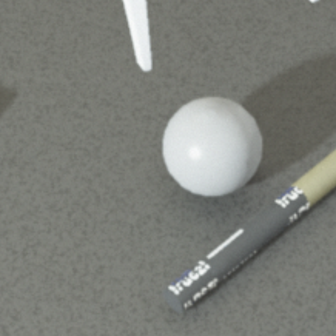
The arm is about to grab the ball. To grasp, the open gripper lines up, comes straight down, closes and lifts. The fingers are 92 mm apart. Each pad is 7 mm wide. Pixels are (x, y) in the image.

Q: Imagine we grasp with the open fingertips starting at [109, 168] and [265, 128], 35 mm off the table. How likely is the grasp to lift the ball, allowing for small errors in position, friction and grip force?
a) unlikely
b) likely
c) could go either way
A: b
